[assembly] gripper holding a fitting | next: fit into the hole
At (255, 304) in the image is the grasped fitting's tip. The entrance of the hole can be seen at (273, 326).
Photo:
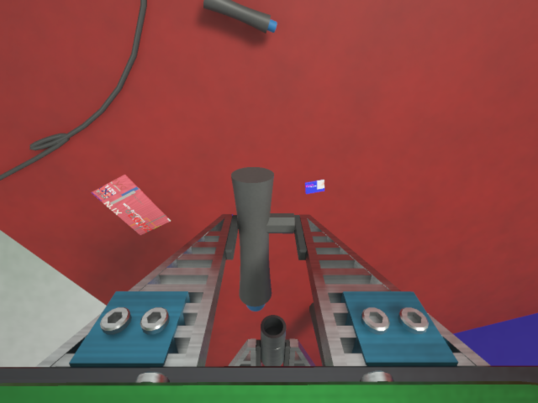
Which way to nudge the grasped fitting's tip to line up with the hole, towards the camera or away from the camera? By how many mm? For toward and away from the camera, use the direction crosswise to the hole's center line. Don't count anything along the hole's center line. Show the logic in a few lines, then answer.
Tip at (255, 304), hole at (273, 326)
Gap along the axis ≈ 10.1 mm
Pushed straight in, it lands at (256, 318)
Its miss has a component of 7.2 px away from the camera
Scale that way ≈ 1.98 px/mm
Offset = 7.2 / 1.98 = 3.6 mm
So: 3.6 mm towards

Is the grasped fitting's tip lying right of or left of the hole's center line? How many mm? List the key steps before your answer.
Tip at (255, 304), hole at (273, 326)
Gap along the axis ≈ 10.1 mm
Pushed straight in, it lands at (256, 318)
Its miss has a component of 17.3 px left
Scale that way ≈ 2.19 px/mm
Offset = 17.3 / 2.19 = 7.9 mm
So: 7.9 mm left
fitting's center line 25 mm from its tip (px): (254, 260)
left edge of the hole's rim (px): (263, 326)
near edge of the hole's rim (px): (273, 335)
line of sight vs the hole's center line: 35 degrees
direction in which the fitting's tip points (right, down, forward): [-0.01, 0.88, 0.47]
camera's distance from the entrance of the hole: 12.5 cm
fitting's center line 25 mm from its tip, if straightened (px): (254, 261)
